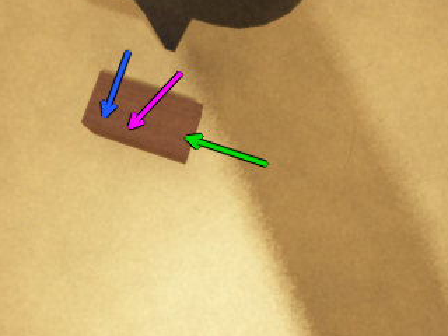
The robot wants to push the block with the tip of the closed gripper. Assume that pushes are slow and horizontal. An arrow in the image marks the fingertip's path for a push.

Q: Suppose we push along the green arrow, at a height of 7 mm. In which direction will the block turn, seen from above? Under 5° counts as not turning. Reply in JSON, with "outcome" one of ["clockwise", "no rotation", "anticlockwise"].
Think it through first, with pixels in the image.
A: The push goes from (265, 163) to (188, 138).
In the image, it goes mostly left.
The center of mass is at (145, 120). Projected to the push's height, it's at (146, 124).
The push's line passes through the center of mass.
Pushing left, through the center of mass, slides it with almost no turn.
Answer: {"outcome": "no rotation"}
